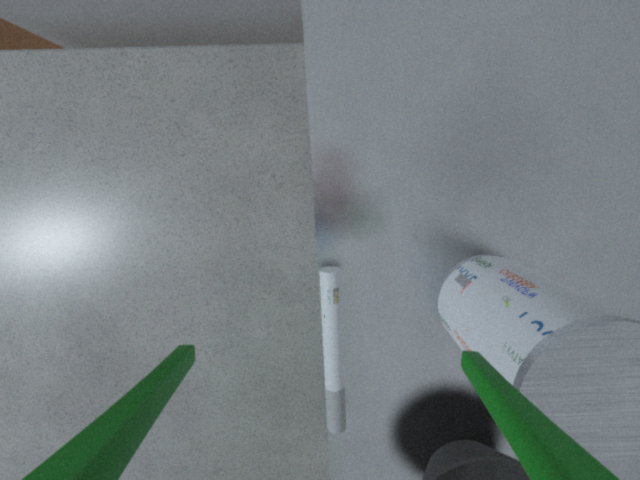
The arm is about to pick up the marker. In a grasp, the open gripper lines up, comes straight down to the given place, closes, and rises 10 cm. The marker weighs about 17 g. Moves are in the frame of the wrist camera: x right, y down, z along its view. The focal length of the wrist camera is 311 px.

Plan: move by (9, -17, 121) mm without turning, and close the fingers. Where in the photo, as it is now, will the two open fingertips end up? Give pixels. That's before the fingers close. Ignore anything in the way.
(269, 272) and (399, 274)

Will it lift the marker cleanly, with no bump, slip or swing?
Yes
